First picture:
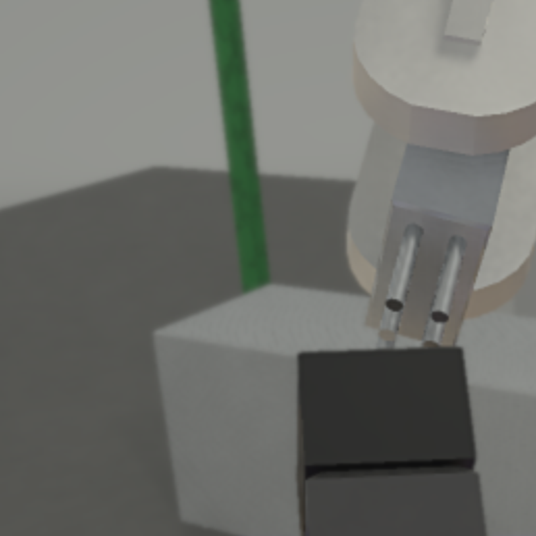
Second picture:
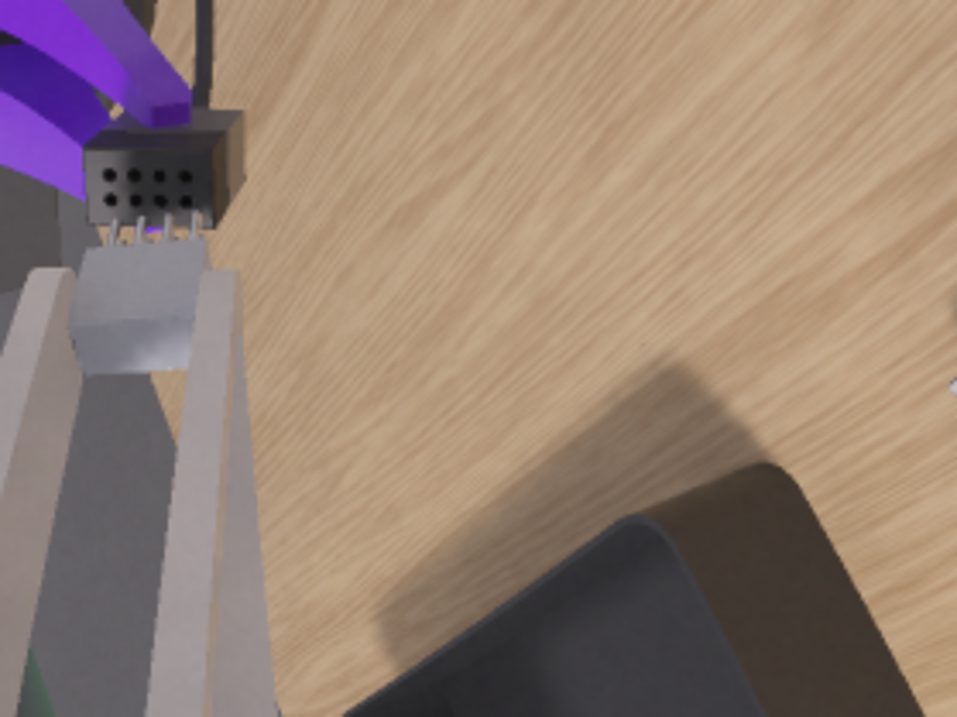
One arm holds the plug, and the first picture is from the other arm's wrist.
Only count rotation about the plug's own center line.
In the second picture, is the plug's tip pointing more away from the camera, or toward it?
Away
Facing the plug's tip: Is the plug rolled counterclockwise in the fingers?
No
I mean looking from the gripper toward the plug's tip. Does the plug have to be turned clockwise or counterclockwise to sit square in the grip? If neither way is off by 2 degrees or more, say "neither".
Clockwise
